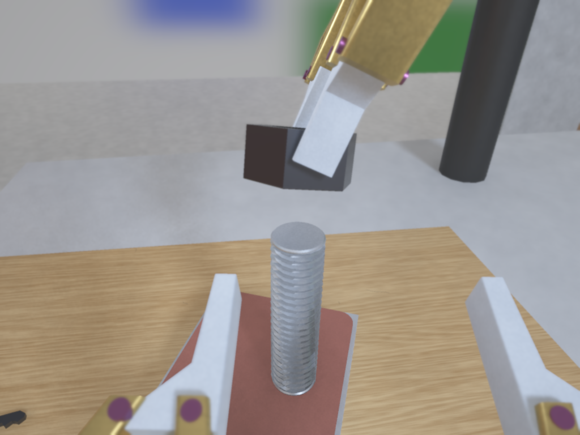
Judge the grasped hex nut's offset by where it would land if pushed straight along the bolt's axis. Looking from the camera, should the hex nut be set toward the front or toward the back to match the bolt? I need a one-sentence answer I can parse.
It should be set toward the front.

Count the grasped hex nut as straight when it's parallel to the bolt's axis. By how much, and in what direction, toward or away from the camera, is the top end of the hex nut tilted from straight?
17° away from the camera

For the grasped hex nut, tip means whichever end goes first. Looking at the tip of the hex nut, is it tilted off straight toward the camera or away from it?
Toward

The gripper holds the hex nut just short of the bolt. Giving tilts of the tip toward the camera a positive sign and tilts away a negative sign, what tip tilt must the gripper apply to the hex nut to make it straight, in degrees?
-17°

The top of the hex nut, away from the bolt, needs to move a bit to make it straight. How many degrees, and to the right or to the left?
3° to the left
